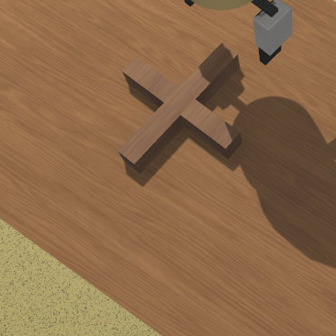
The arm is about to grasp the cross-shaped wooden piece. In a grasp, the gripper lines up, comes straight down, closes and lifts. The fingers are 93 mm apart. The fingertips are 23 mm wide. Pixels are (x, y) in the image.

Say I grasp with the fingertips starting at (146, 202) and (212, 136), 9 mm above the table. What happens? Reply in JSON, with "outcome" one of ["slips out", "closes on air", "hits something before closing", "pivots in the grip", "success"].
{"outcome": "hits something before closing"}
